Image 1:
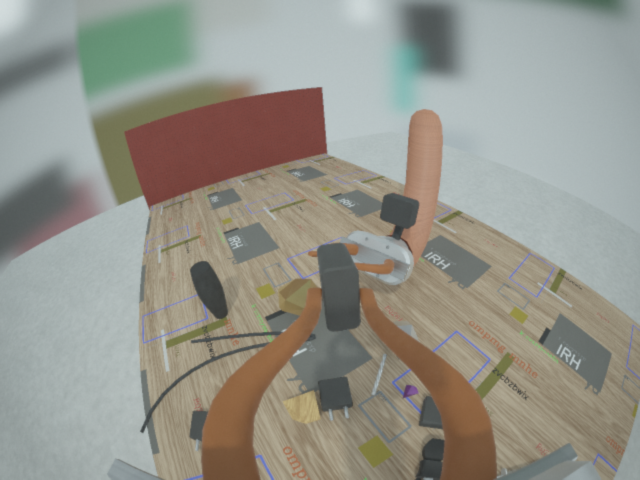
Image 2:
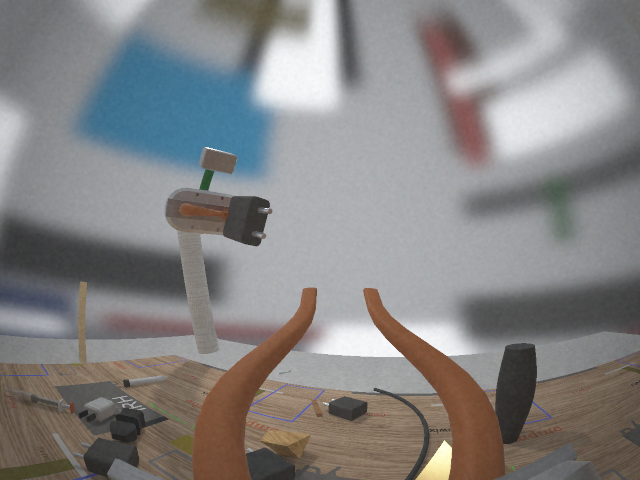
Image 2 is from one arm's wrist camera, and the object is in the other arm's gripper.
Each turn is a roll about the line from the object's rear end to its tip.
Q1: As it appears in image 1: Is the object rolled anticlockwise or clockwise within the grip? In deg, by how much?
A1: anticlockwise, 7°
